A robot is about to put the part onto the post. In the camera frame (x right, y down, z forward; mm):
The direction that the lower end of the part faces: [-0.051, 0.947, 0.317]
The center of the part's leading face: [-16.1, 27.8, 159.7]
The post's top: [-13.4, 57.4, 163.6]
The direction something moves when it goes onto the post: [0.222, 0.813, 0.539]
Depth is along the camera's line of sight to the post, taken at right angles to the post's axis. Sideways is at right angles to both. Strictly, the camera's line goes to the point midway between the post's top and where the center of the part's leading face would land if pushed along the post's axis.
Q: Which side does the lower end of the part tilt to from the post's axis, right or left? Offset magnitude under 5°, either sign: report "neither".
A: Left
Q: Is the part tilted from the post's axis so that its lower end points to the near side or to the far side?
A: Near side
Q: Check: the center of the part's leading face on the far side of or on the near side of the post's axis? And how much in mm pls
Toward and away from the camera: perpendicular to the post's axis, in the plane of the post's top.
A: Far side, 11.1 mm
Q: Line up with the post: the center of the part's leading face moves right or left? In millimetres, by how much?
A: Left, 7.8 mm
